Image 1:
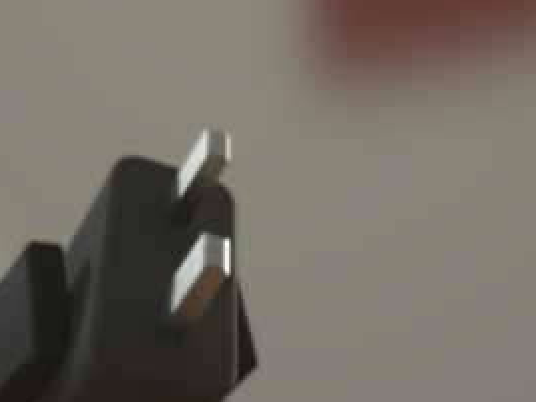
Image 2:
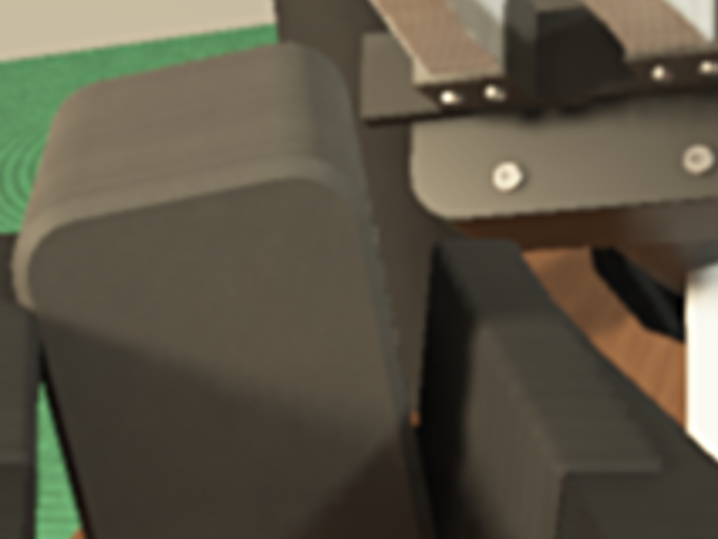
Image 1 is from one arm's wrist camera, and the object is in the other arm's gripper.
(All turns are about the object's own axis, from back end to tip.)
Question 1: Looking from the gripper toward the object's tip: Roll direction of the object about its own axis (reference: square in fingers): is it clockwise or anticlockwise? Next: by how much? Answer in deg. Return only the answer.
15° anticlockwise

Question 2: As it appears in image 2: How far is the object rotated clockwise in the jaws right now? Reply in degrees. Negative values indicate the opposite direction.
-15

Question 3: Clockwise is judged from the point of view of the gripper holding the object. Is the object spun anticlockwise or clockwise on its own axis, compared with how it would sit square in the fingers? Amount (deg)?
15° anticlockwise
